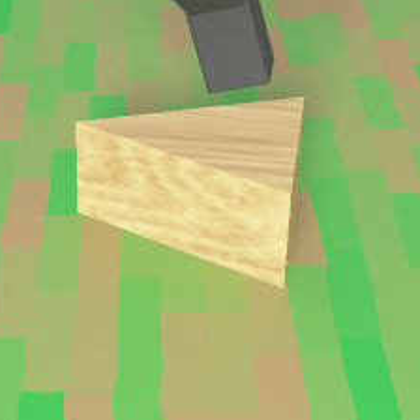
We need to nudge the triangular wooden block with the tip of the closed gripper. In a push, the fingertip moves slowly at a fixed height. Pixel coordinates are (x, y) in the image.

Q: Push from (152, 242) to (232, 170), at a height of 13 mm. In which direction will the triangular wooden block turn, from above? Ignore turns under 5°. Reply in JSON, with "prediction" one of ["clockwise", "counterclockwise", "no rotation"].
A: {"prediction": "clockwise"}
